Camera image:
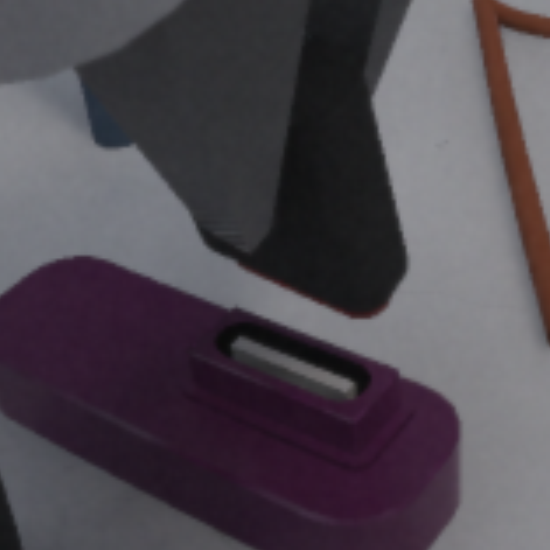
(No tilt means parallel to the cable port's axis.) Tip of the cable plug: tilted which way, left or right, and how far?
8° to the right
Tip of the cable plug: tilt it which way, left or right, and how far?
8° to the left
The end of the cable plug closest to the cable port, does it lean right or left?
It leans right.
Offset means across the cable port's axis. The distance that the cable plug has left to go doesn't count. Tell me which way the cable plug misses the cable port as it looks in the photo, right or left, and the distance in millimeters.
Right, 5 millimeters
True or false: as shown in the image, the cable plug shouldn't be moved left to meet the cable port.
False
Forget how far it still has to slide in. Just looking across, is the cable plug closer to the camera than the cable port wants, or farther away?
farther away
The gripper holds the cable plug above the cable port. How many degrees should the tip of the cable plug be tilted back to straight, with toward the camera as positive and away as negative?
+16°
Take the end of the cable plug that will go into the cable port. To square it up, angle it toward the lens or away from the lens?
Toward the lens
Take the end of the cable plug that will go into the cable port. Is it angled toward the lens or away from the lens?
Away from the lens
